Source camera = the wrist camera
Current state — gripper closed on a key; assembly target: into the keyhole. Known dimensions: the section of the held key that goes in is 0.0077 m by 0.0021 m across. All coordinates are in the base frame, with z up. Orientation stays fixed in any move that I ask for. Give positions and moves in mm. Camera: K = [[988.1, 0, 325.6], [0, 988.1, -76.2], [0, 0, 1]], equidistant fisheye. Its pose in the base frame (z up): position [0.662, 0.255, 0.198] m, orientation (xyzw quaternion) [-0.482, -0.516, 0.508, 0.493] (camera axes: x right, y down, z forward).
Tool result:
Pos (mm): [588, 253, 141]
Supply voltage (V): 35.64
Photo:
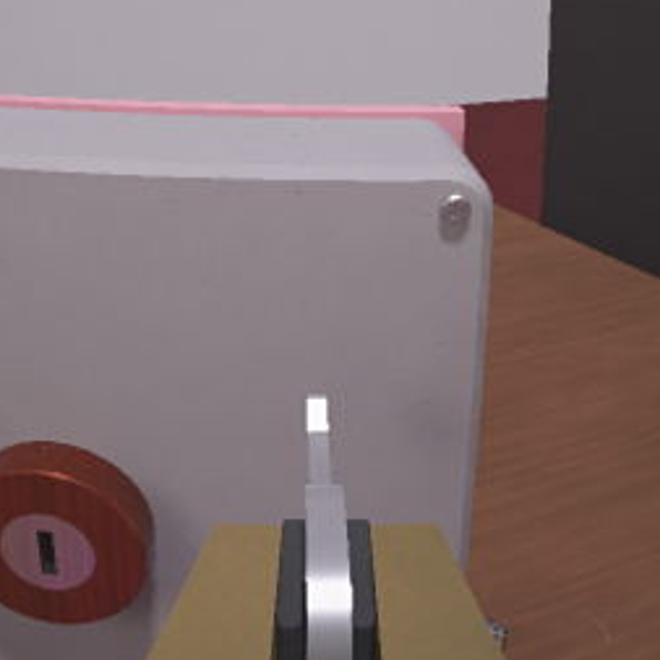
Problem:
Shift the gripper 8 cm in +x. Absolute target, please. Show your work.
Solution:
Now at [588, 253, 141]
Move by [80, 0, 0]
x: 588 + 80 = 668
y: 253 + 0 = 253
z: 141 + 0 = 141
So: [668, 253, 141]

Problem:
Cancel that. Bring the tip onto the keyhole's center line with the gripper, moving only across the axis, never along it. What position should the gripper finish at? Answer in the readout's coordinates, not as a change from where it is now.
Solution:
[591, 216, 110]
